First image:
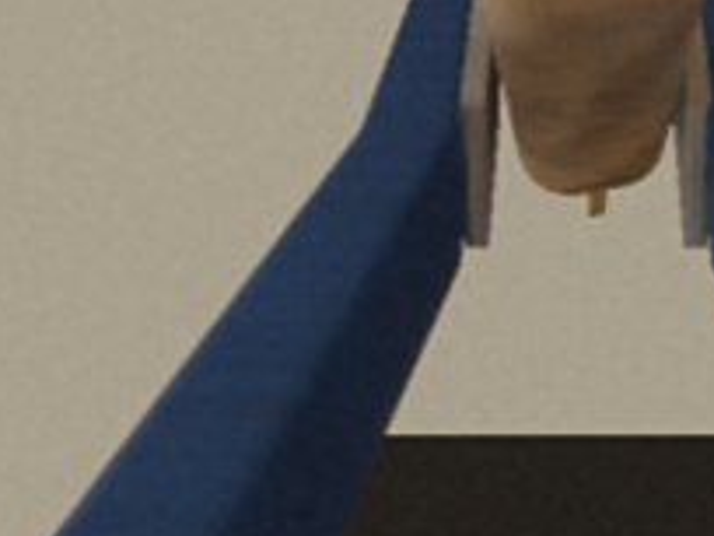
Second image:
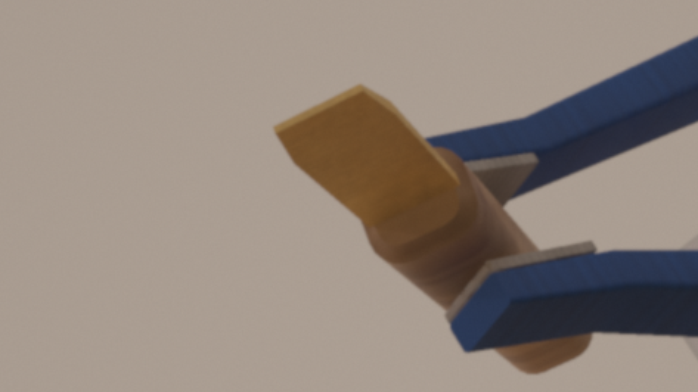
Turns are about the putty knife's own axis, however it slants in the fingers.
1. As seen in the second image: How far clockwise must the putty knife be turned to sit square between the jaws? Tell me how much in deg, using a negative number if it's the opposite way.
-10.1

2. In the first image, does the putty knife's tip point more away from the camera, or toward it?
away

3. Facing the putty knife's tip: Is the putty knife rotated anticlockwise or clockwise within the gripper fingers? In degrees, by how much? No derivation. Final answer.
10.1° clockwise
